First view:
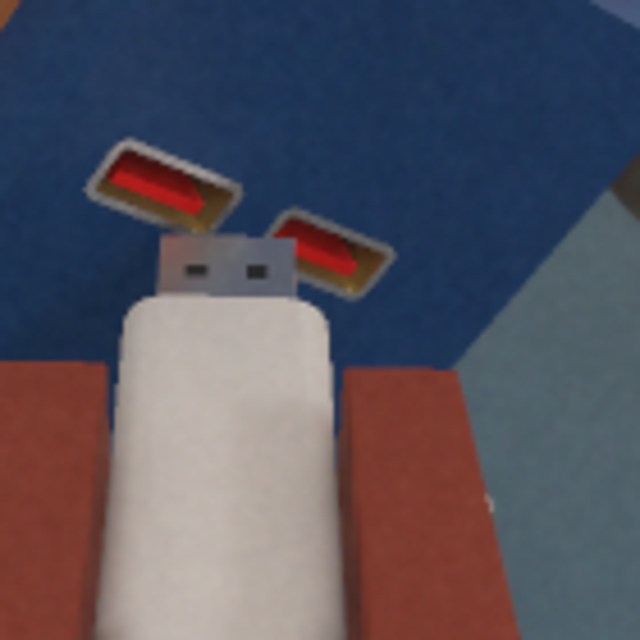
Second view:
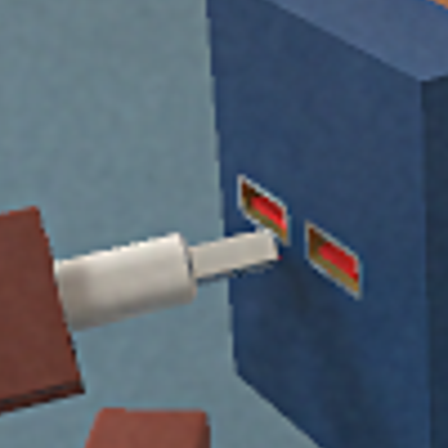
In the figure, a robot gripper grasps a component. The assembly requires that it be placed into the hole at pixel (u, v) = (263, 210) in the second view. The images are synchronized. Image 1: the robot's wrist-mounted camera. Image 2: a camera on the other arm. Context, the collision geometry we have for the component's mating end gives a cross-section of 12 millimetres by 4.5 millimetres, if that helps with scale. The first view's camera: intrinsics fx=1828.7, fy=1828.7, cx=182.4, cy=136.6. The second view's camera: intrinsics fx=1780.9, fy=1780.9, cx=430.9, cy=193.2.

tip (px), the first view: [226, 255]
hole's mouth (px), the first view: [165, 191]
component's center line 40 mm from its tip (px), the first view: [221, 575]
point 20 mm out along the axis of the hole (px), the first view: [234, 339]
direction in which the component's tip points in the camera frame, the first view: [0.03, -0.51, 0.86]
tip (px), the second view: [272, 248]
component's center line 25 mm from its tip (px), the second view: [96, 290]
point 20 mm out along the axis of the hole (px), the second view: [137, 248]
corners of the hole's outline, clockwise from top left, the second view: [241, 179], [284, 209], [286, 241], [243, 210]
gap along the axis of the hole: 3.0 mm
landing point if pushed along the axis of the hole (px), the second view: [290, 242]
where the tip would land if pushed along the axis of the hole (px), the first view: [216, 234]
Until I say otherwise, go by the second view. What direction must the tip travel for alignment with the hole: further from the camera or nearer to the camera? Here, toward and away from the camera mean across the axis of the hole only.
further
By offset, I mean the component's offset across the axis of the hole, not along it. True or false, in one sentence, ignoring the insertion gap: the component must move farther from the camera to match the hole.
True, it must move farther from the camera.
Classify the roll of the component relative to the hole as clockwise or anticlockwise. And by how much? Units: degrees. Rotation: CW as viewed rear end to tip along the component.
anticlockwise, 34.5°
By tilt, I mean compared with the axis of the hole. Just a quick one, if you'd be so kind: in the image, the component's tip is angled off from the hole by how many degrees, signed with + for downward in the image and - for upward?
+3.7°
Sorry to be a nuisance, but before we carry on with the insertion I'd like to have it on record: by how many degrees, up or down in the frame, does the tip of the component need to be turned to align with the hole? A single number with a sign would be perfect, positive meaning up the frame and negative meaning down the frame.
+3.7°
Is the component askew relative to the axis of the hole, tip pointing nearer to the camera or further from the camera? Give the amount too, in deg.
nearer, 18.7°
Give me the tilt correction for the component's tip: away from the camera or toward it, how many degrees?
Away from the camera, 18.7°
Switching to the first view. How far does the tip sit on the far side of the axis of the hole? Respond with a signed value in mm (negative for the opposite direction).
7.4
